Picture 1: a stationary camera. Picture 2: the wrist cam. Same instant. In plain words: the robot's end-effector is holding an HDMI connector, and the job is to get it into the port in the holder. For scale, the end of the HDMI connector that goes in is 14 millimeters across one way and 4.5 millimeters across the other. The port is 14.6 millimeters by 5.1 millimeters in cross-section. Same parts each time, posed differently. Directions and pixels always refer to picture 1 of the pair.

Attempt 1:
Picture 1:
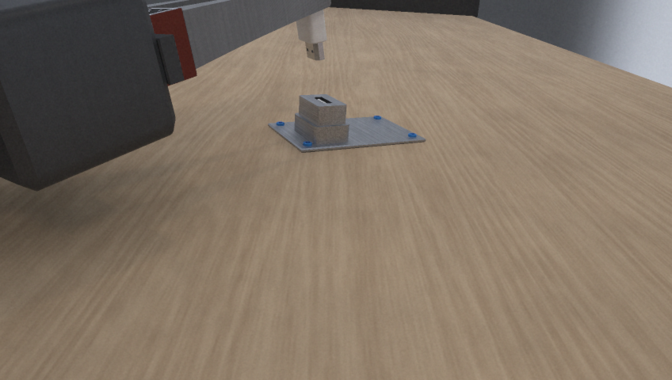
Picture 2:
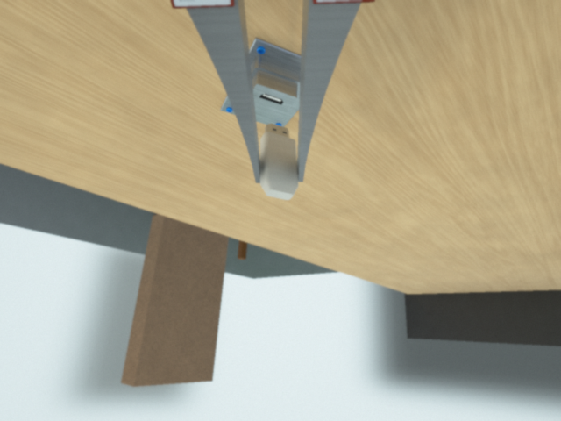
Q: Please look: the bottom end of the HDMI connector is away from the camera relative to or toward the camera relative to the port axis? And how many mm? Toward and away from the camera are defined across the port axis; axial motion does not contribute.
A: Away, 1.5 mm
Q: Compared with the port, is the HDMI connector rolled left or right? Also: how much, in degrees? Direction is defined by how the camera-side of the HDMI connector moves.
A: 0°
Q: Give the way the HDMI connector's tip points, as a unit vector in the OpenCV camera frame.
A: [0.12, 0.89, 0.44]
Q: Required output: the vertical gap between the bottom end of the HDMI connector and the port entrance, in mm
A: 21.0 mm

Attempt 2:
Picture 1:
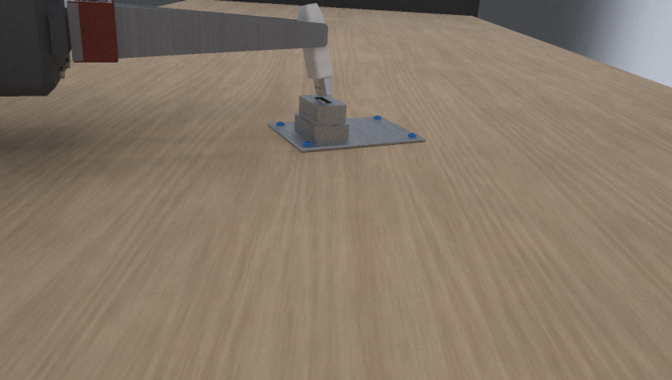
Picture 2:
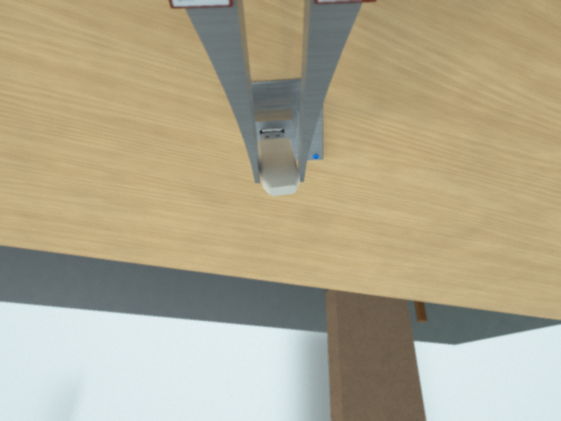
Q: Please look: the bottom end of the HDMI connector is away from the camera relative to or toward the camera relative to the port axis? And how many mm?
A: Away, 0.1 mm
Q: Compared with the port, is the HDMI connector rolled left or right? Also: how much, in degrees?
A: Left, 5°
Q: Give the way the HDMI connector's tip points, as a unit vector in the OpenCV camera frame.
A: [0.16, 0.95, 0.27]
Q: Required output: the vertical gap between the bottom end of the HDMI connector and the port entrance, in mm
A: 2.6 mm

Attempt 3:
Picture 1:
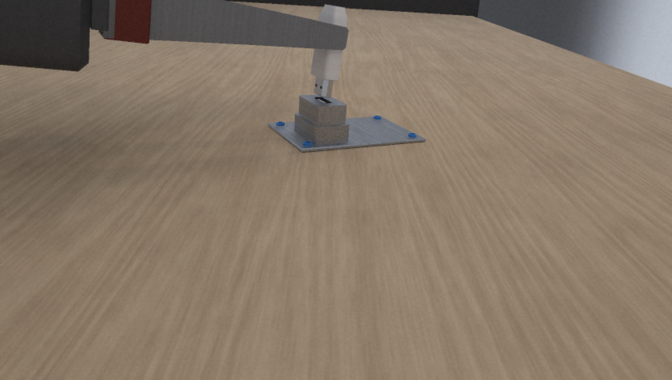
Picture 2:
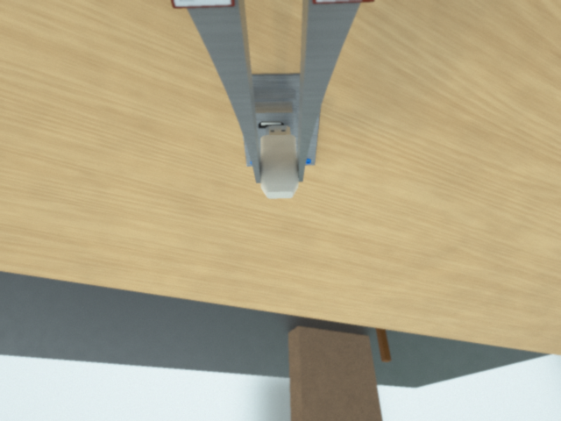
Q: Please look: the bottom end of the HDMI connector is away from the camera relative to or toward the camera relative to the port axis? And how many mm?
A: Away, 3.8 mm
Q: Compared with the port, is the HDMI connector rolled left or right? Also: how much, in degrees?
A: 0°
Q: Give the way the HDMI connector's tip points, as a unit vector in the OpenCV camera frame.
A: [-0.16, 0.94, 0.31]
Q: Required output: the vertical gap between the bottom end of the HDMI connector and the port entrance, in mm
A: 1.9 mm

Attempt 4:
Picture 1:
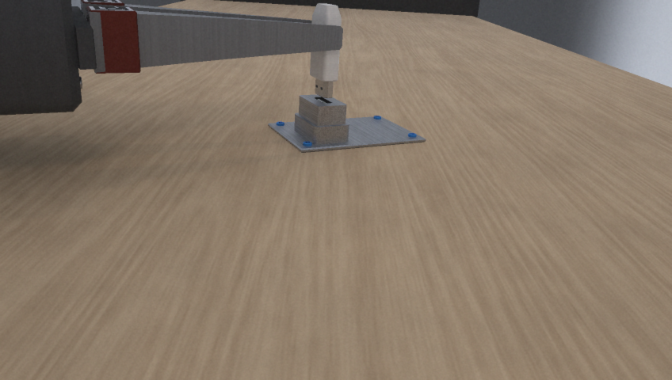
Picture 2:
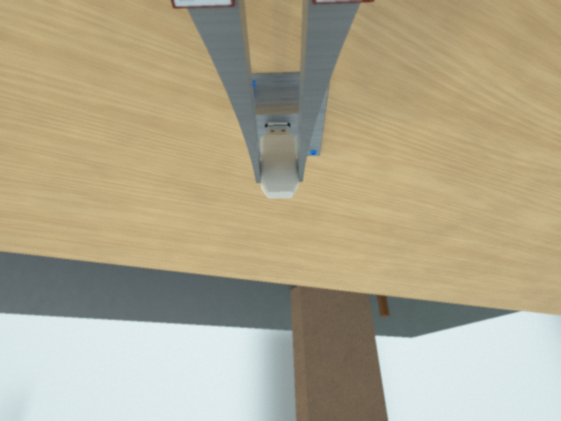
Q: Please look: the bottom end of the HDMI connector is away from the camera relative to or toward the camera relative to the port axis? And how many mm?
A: 0.0 mm
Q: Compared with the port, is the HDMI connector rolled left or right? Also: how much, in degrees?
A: 0°
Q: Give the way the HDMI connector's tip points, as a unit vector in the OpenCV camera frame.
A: [-0.06, 0.93, 0.37]
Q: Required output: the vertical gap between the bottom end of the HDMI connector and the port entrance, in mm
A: 2.4 mm

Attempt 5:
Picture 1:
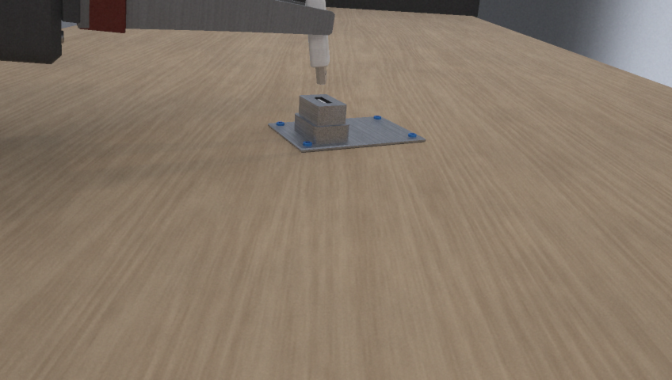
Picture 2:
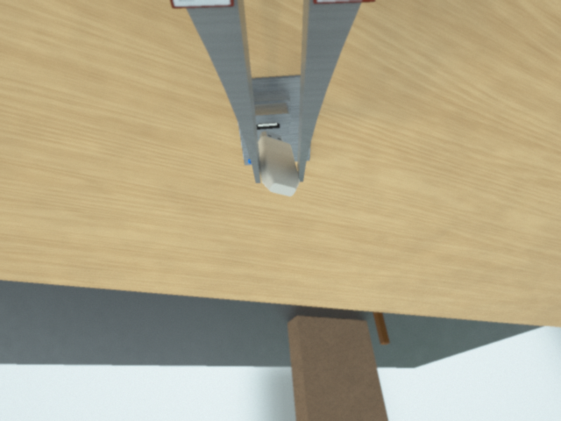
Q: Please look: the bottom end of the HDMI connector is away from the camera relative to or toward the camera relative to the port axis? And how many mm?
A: Away, 1.8 mm
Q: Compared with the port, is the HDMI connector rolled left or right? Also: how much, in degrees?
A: Left, 28°
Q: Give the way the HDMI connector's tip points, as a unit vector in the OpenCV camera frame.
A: [0.07, 0.93, 0.36]
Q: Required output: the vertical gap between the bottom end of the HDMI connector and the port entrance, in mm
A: 9.0 mm
